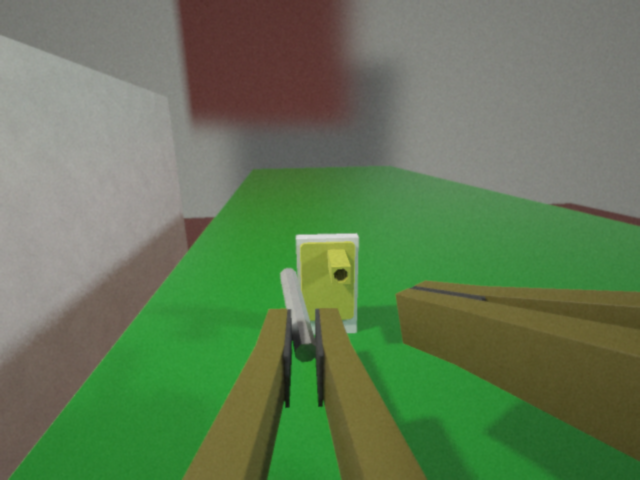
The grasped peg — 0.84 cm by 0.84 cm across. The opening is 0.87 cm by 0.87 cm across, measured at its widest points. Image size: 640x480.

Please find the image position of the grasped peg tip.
[288, 275]
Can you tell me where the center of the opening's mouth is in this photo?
[341, 275]
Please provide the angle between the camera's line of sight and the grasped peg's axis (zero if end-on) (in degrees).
27
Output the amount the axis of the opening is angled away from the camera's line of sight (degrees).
24
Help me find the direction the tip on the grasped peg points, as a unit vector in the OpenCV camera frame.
[-0.19, -0.34, 0.92]
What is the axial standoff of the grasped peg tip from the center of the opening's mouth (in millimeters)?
9.9
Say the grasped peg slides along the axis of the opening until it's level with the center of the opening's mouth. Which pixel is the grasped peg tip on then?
[288, 268]
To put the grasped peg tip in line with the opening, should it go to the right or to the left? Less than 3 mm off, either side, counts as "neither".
Right
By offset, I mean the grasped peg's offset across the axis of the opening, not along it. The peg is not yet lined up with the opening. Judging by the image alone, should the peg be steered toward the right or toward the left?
Toward the right
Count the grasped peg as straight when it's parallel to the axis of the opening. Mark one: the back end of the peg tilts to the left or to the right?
right
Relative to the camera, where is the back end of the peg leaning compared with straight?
Away from the camera
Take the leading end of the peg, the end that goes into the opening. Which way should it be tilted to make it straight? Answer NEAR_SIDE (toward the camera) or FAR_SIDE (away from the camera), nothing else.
FAR_SIDE
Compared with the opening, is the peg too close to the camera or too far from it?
Too close
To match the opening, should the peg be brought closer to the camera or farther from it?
Farther
